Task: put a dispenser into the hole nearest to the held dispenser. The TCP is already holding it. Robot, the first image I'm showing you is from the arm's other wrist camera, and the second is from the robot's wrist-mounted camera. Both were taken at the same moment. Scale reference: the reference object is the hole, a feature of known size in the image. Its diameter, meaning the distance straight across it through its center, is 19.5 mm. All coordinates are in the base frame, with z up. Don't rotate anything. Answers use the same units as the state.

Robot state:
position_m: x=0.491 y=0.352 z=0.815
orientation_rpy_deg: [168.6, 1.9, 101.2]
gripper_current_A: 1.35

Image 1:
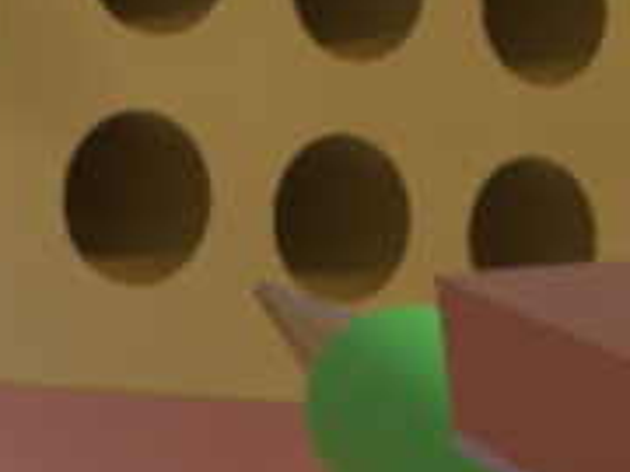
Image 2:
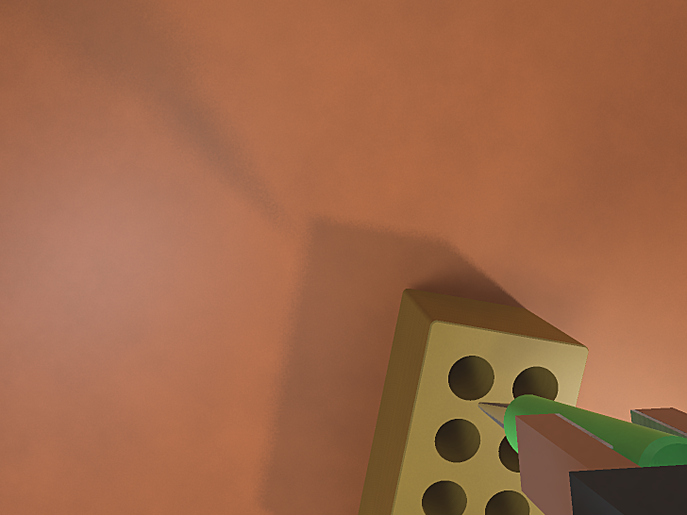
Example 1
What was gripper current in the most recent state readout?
1.35 A

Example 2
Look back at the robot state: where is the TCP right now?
x=0.491 y=0.352 z=0.815

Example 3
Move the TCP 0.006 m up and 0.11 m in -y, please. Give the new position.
x=0.491 y=0.242 z=0.821
